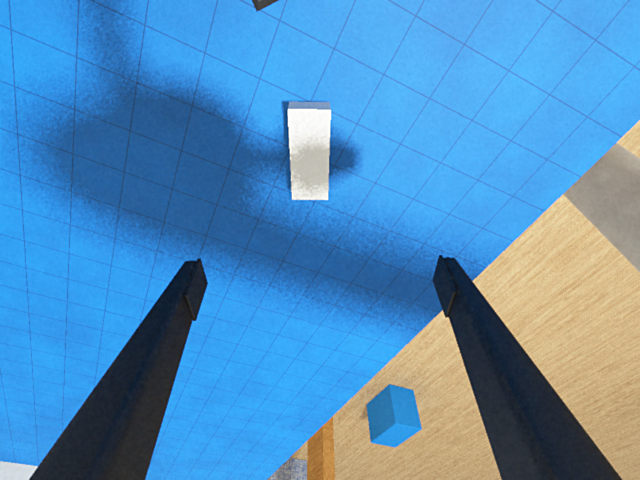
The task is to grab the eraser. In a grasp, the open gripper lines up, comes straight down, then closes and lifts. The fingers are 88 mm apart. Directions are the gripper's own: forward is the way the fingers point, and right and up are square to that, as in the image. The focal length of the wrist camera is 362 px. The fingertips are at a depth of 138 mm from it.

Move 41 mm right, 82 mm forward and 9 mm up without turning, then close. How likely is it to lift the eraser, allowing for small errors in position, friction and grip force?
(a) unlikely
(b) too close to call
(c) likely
a
